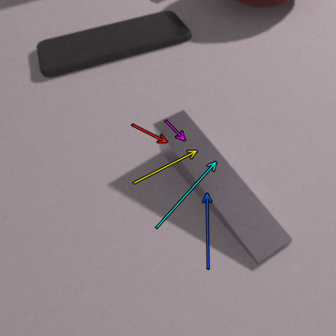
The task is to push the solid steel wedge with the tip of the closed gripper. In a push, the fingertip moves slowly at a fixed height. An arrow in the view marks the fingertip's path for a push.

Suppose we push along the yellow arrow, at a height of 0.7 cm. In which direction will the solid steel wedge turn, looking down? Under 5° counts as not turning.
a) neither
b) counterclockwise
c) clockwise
c
